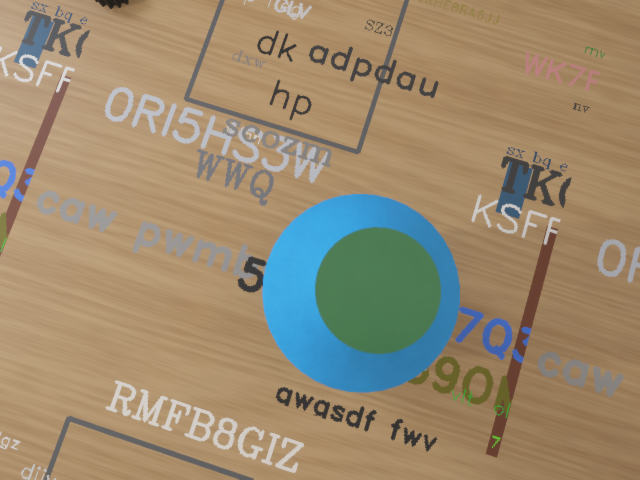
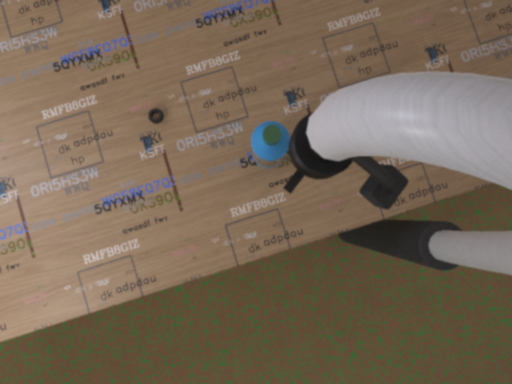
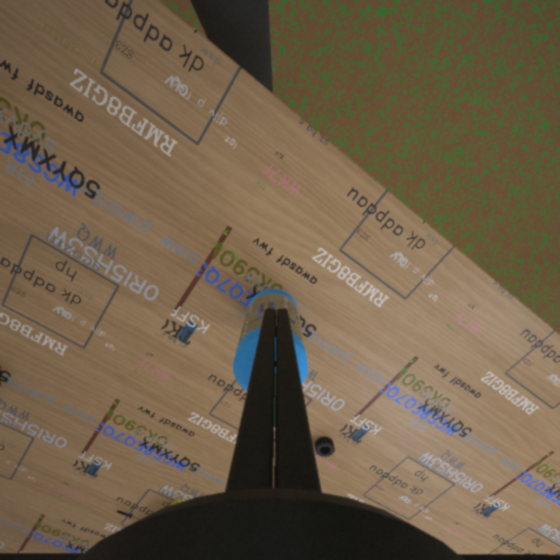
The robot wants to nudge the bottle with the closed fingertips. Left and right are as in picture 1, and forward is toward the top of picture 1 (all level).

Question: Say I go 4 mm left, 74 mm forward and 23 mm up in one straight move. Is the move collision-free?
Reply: Yes
